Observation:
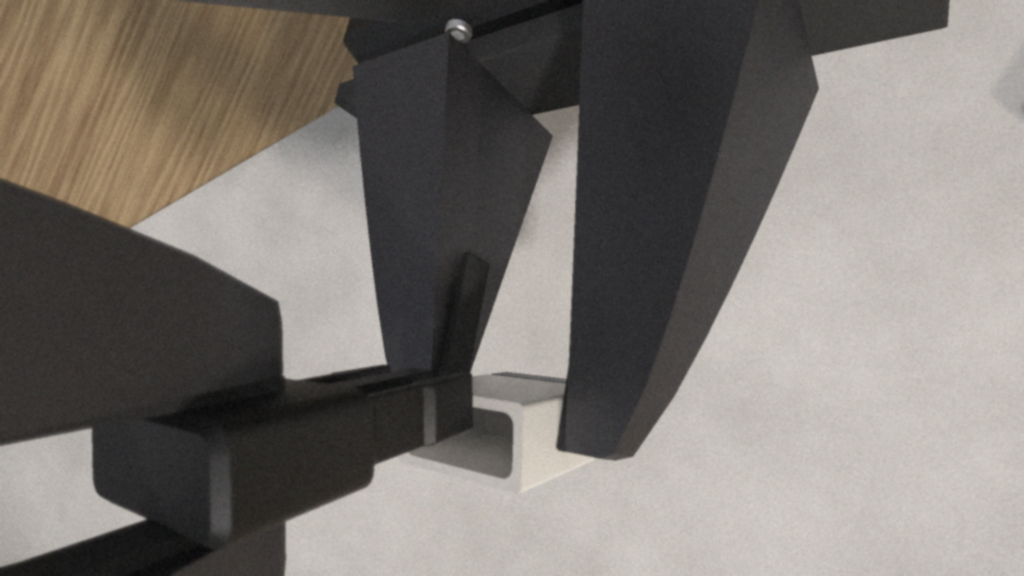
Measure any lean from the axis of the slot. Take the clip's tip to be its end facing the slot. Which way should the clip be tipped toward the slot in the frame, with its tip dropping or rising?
dropping
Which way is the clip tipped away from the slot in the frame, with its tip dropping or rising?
rising
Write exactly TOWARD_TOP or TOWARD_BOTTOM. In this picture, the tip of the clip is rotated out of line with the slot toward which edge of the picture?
TOWARD_TOP
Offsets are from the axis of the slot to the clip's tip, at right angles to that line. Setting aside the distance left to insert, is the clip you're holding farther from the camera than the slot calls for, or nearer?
Farther
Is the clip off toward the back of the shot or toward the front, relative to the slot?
Toward the back
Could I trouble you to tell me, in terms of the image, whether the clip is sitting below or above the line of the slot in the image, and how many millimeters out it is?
Above, 6.4 mm
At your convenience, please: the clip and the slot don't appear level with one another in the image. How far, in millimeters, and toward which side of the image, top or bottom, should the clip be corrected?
Toward the bottom, 6.4 mm
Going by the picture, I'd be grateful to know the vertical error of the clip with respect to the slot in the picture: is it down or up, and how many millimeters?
Up, 6.4 mm
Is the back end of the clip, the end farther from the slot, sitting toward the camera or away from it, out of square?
Toward the camera
